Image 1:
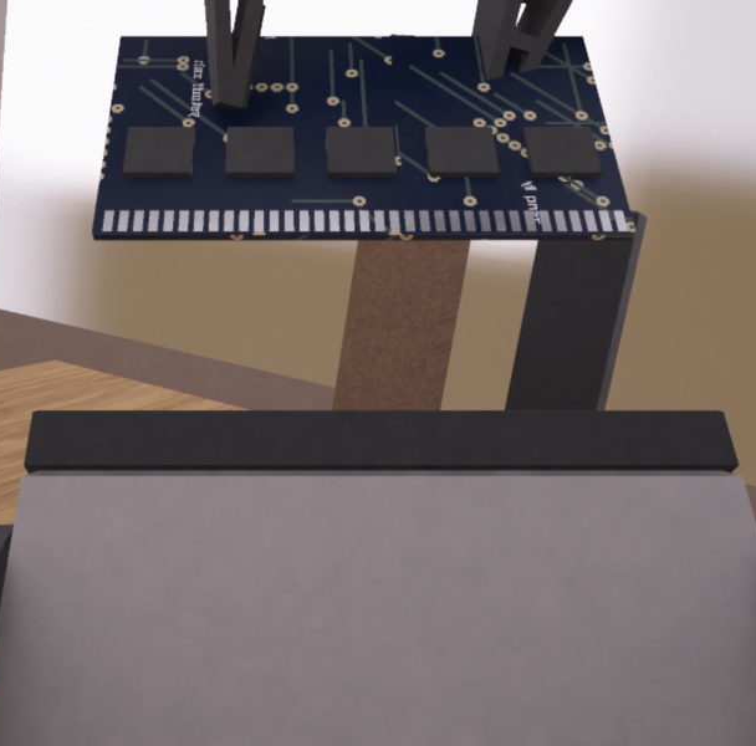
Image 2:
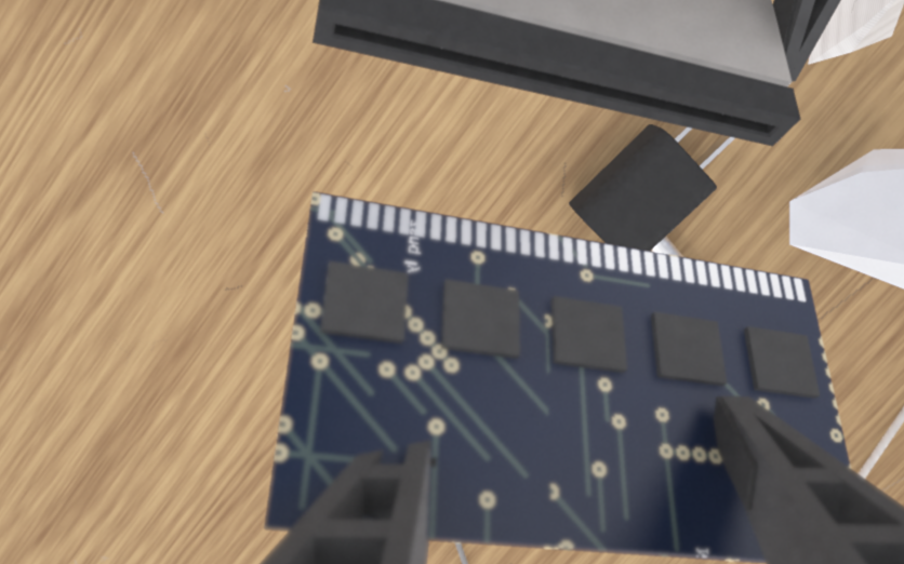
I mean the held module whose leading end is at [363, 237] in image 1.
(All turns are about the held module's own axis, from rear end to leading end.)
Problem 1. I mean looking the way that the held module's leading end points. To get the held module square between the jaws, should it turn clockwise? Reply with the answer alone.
No
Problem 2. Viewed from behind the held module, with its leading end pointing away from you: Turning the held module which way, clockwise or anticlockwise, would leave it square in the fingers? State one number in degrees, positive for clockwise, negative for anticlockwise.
-18
